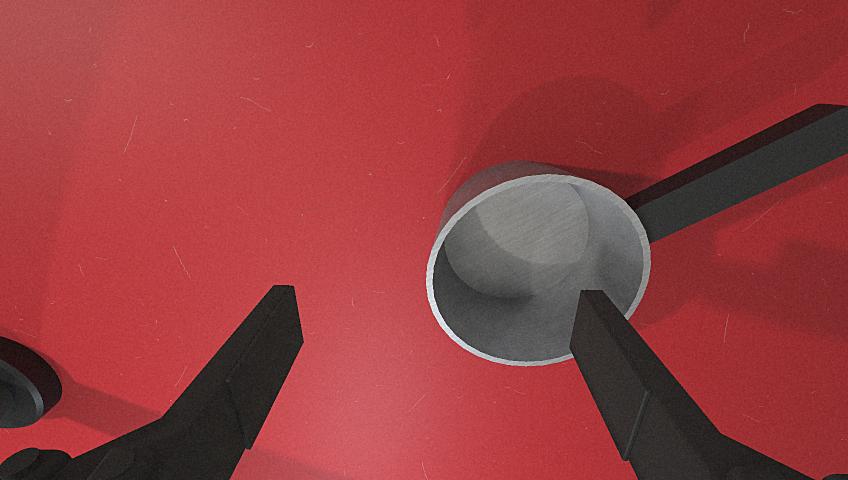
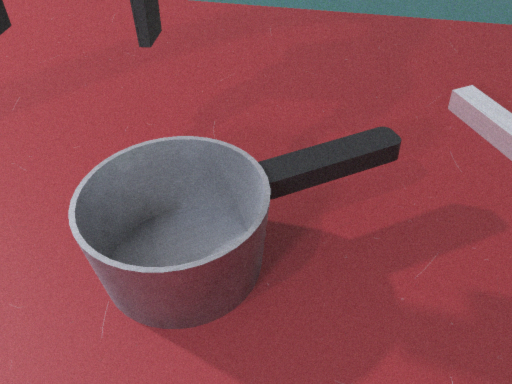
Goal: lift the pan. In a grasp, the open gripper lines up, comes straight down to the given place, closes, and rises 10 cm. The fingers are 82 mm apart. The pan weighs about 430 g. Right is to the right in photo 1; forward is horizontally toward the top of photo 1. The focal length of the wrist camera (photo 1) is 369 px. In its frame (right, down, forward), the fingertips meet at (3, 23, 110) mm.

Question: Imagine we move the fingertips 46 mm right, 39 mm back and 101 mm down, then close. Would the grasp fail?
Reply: Yes.

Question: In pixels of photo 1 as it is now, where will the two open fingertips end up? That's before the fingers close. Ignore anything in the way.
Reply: (443, 267) and (584, 269)

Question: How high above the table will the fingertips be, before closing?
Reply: 38 mm

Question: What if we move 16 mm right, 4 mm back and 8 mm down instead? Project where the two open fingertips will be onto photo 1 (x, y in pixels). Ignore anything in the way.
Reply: (358, 311) and (615, 316)

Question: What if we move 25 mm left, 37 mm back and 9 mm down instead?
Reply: (255, 381) and (478, 386)

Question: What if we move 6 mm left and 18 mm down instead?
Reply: (301, 282) and (539, 286)

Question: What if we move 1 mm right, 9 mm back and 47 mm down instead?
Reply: (341, 266) and (535, 269)

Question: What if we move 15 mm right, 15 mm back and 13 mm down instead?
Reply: (360, 328) and (597, 333)

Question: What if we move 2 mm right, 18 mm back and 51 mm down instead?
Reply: (348, 279) and (532, 282)

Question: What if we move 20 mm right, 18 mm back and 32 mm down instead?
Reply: (382, 304) and (591, 308)
